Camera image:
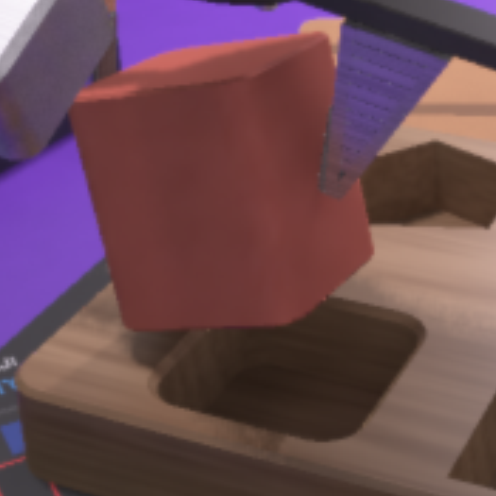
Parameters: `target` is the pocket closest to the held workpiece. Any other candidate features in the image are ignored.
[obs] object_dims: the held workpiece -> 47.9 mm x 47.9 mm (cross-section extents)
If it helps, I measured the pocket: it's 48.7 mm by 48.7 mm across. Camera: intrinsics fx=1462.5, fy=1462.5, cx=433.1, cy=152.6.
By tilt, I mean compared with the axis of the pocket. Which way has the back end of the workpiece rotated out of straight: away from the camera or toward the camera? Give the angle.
Away from the camera, 14°

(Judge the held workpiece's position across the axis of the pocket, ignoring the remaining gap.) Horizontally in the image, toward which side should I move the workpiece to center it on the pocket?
The right.

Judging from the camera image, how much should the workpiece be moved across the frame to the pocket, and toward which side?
7.9 mm toward the right

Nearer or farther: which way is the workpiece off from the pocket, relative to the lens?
Farther

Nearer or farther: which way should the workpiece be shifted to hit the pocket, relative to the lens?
Nearer

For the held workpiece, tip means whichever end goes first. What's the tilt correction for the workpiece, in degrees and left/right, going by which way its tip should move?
10° left
